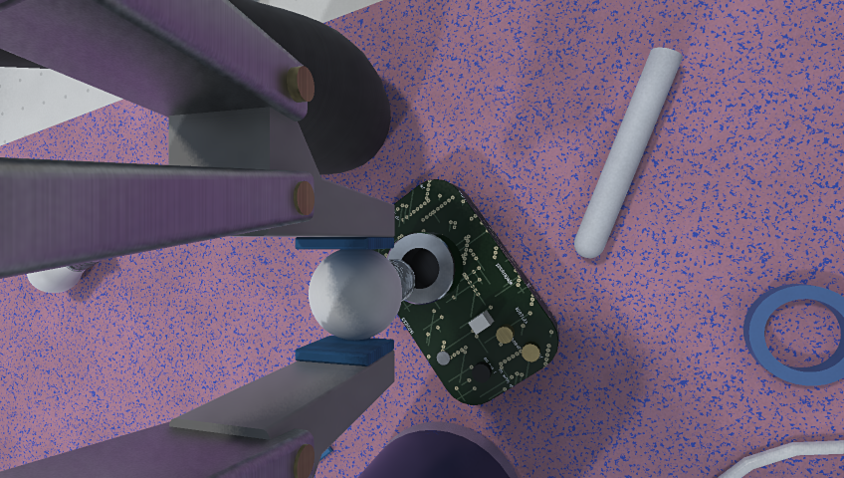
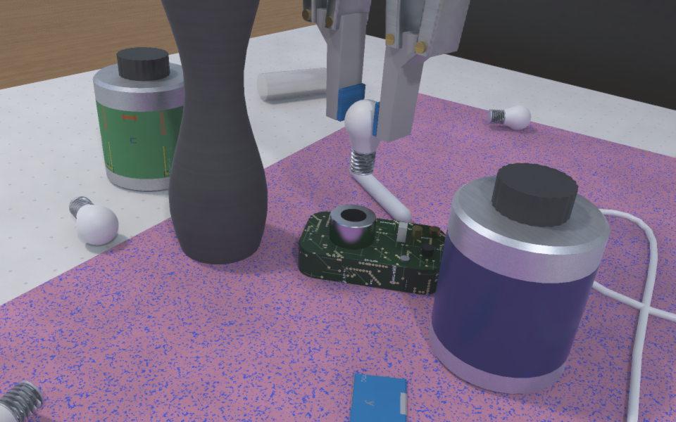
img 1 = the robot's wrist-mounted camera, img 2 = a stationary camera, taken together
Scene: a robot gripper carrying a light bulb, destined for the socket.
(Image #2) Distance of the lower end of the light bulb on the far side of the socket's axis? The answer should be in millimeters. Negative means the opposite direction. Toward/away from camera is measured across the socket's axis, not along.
-0.4
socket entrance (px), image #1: (419, 268)
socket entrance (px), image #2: (353, 215)
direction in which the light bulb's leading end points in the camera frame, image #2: [-0.08, 0.85, 0.52]
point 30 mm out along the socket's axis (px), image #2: (358, 161)
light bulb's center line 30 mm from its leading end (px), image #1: (345, 296)
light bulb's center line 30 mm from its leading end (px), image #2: (367, 111)
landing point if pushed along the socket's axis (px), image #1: (422, 273)
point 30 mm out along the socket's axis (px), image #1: (386, 274)
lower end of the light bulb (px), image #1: (395, 280)
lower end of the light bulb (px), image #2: (361, 170)

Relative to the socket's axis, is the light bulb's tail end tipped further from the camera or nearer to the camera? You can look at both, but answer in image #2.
nearer

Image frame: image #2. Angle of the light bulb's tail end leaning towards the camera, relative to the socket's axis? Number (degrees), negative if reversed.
+2
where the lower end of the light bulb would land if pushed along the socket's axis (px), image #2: (357, 216)

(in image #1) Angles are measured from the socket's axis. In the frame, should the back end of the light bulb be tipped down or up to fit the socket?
up

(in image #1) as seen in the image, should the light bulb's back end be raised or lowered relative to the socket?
it should be raised.

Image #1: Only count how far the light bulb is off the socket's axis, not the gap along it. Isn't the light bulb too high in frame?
No

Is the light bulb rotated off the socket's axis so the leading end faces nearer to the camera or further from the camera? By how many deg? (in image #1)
nearer, 1°

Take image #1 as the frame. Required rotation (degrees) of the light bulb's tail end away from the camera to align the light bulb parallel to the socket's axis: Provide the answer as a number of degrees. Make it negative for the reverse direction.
-1
